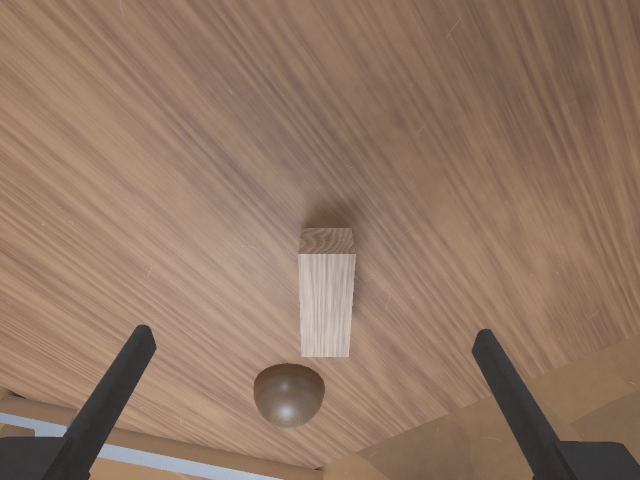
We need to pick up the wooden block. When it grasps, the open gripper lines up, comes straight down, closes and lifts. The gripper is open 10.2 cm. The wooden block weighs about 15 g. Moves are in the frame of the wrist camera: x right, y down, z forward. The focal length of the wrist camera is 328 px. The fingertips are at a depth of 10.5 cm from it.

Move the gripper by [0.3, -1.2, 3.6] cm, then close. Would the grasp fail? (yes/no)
no
